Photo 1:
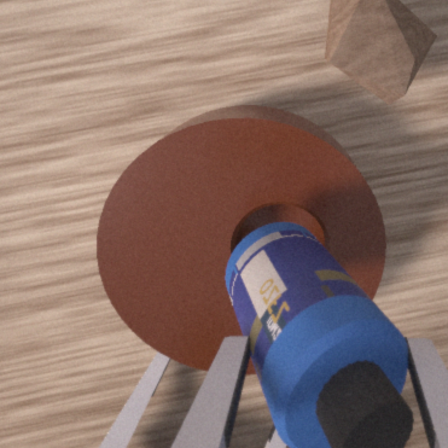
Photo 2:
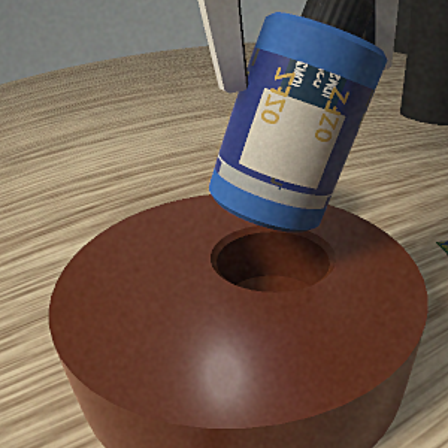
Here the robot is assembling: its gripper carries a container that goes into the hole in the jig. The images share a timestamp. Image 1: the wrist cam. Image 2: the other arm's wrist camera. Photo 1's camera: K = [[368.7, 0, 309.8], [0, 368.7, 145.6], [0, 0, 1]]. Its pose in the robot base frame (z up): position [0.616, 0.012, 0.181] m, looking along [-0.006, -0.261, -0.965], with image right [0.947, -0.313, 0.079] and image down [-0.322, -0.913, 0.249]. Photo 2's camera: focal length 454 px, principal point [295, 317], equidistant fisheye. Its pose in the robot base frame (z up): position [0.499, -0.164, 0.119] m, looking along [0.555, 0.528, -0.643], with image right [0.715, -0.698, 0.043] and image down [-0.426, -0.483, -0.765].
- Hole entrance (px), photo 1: [280, 247]
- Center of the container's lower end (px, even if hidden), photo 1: [273, 265]
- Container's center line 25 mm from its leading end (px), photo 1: [297, 305]
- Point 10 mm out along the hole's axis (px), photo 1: [280, 260]
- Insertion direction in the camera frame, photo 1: [-0.08, -0.25, 0.97]
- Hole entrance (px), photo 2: [273, 254]
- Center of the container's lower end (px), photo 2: [263, 207]
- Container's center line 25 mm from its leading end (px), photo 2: [289, 136]
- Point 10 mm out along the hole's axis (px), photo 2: [273, 229]
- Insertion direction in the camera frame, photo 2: [-0.04, 0.76, 0.64]
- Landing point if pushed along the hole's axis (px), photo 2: [263, 252]
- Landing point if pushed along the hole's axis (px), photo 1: [274, 242]

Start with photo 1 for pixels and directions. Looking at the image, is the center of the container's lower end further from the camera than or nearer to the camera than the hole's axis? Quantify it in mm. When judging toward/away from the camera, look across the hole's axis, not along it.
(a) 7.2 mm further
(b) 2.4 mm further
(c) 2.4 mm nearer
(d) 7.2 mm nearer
c

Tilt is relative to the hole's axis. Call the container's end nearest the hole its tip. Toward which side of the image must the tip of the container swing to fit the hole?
Right
